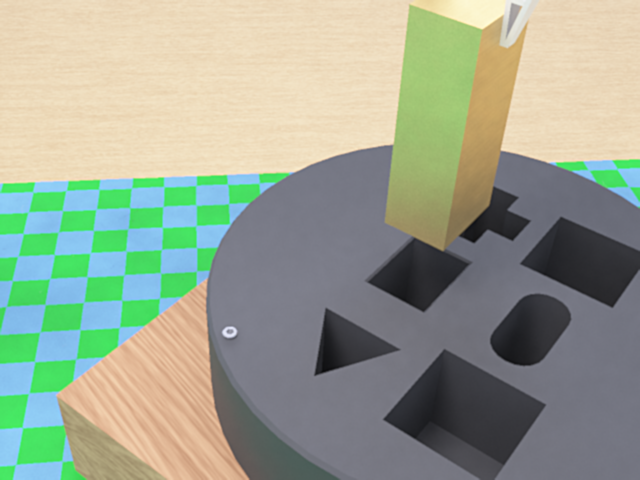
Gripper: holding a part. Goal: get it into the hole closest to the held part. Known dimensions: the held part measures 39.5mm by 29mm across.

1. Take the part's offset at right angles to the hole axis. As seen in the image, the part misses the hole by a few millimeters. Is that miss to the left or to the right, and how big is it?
To the right, 3.8 mm

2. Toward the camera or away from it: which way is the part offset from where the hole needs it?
Away
